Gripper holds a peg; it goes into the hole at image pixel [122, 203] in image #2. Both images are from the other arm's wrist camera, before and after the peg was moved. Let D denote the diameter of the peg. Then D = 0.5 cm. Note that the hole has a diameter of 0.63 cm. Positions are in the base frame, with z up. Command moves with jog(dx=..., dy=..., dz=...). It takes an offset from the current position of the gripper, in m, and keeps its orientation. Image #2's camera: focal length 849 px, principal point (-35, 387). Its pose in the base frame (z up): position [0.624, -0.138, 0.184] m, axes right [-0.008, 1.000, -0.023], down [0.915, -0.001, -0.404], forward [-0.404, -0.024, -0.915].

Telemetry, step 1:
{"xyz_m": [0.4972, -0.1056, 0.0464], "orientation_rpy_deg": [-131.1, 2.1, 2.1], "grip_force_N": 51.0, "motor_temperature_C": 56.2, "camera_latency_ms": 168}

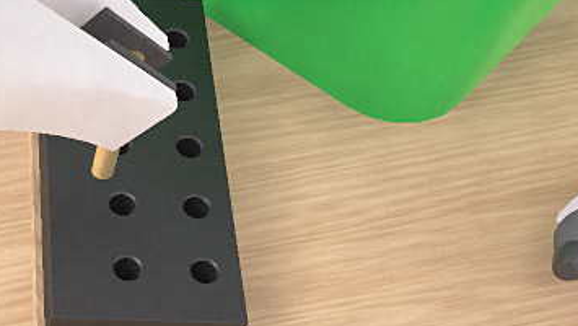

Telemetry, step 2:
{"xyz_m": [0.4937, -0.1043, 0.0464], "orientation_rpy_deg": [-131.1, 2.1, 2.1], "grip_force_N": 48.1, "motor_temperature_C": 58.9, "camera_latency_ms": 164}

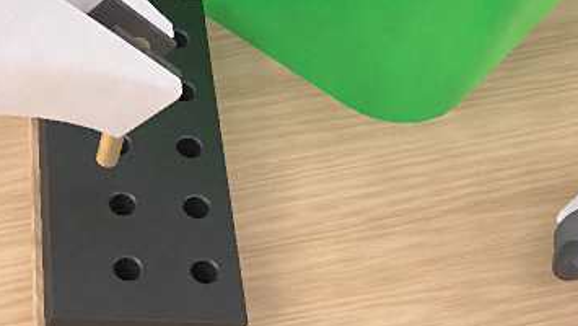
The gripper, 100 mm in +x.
jog(dx=0.1000, dy=0.0000, dz=0.0000)
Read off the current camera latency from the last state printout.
164 ms
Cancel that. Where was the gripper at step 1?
[0.4972, -0.1056, 0.0464]
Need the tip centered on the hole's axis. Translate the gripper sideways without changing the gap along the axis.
jog(dx=0.0045, dy=0.0057, dz=-0.0004)
